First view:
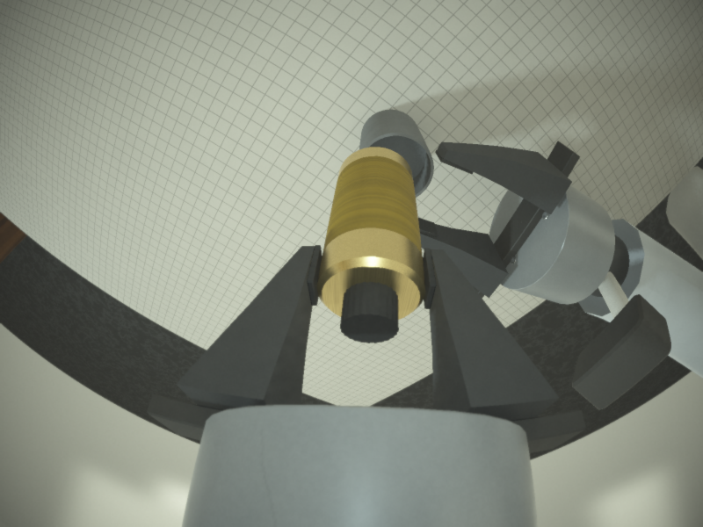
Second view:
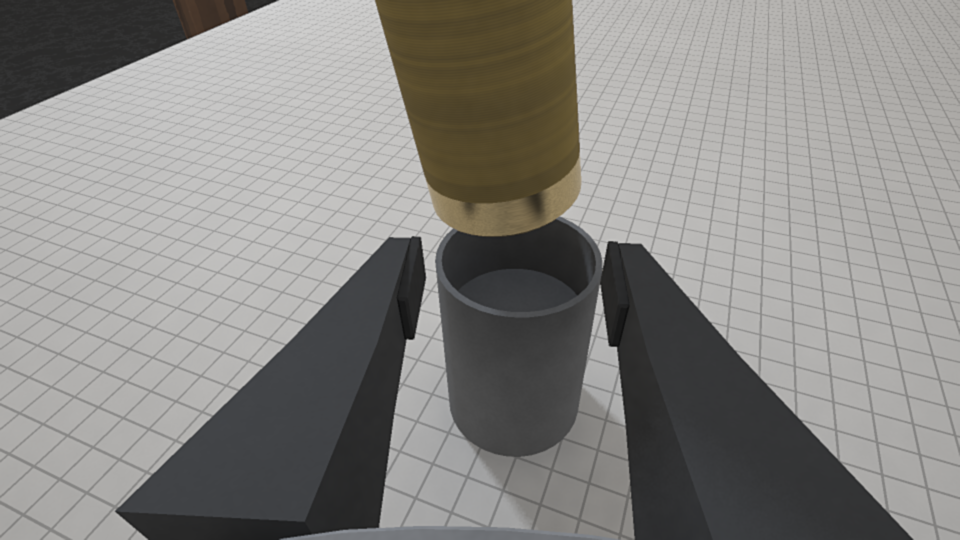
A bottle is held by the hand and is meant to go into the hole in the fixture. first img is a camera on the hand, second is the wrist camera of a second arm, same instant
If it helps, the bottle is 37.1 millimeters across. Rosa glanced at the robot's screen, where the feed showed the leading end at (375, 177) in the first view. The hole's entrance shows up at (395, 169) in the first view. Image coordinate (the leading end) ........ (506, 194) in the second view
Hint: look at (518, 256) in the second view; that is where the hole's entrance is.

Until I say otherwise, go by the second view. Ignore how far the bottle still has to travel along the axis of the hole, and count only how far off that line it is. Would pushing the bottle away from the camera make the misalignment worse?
Yes
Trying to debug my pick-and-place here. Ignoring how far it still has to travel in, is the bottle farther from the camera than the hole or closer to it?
Farther
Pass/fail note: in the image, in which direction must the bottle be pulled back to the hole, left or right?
Right
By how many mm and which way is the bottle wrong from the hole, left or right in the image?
3.2 mm left
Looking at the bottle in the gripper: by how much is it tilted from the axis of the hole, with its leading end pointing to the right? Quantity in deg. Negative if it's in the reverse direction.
8
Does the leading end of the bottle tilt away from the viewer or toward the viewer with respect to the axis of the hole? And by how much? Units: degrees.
away, 2°
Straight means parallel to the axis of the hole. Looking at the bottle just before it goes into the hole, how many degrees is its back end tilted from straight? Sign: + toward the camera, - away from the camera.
+2°
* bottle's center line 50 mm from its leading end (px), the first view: (373, 247)
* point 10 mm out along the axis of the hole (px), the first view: (396, 177)
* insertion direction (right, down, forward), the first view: [0.05, -0.64, 0.77]
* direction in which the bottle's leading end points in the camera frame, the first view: [0.07, -0.74, 0.67]
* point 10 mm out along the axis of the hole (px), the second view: (519, 224)
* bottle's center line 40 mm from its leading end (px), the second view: (479, 32)
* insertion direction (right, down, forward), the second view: [0.02, 0.75, 0.66]
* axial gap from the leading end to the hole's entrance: 11.6 mm
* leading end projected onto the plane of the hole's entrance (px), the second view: (506, 231)
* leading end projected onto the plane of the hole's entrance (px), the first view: (375, 168)
